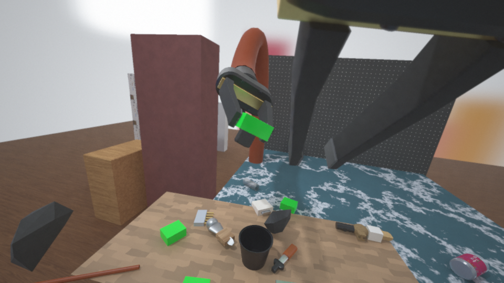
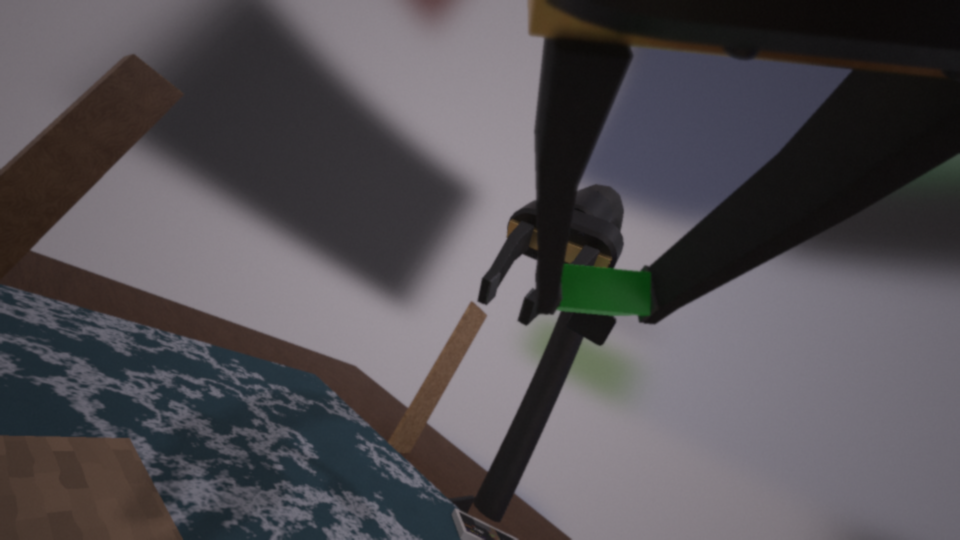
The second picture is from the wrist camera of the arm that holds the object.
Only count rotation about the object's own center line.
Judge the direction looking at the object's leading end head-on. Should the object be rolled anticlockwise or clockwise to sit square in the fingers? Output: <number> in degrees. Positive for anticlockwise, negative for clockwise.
0.0
